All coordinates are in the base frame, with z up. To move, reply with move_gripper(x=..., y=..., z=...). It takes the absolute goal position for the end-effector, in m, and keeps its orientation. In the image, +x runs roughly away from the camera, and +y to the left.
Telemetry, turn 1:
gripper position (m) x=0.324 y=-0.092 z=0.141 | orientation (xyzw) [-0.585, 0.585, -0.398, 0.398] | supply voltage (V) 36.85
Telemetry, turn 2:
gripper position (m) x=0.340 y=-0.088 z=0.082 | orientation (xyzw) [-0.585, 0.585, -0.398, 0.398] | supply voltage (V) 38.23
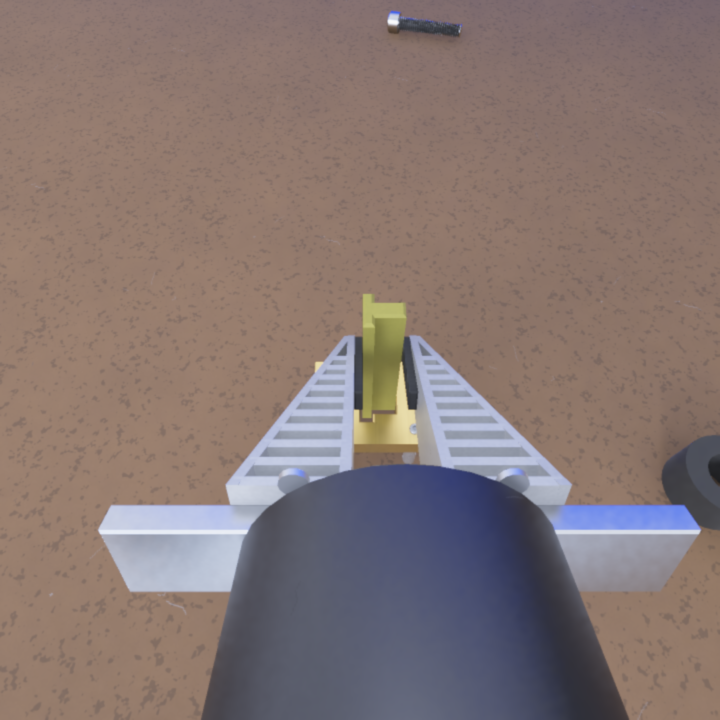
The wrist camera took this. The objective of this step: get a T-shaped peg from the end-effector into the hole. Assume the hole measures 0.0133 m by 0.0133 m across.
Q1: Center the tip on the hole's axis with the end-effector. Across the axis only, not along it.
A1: move_gripper(x=0.340, y=-0.088, z=0.082)
